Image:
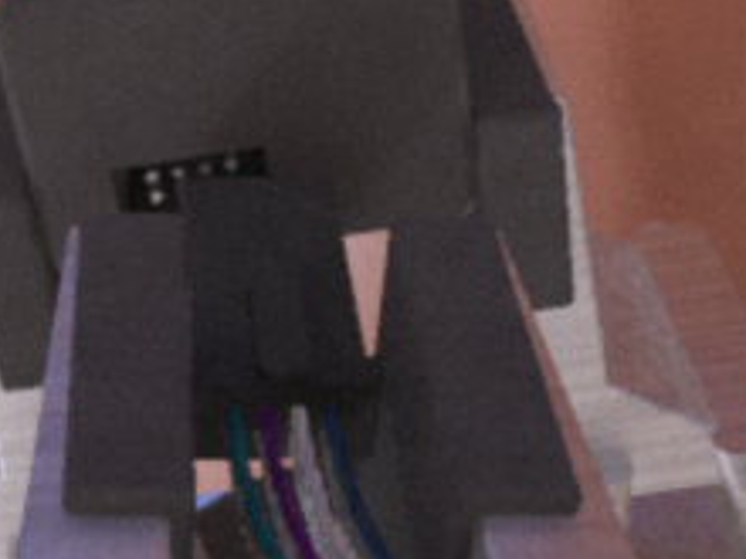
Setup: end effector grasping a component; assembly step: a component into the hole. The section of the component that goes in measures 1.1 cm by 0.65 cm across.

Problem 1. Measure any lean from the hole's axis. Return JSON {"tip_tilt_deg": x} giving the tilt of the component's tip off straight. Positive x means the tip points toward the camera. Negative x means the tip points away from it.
{"tip_tilt_deg": 3}

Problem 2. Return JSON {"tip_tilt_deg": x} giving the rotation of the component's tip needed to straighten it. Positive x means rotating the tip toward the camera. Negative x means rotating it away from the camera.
{"tip_tilt_deg": -3}

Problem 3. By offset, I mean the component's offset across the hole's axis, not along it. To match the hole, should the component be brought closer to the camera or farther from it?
Closer

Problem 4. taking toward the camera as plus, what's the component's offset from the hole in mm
-1 mm

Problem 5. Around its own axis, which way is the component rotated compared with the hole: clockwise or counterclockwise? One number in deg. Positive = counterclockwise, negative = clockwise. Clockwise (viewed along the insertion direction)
-12

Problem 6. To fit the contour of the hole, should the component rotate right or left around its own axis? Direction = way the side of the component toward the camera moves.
left

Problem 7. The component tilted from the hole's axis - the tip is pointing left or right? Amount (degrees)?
1° left

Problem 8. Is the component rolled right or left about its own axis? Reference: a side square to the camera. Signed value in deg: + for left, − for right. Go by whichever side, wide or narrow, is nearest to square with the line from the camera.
-9
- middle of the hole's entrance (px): [194, 194]
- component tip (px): [254, 207]
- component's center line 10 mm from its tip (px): [267, 316]
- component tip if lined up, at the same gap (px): [194, 198]
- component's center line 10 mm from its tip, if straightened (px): [265, 311]
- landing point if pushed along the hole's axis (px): [254, 204]
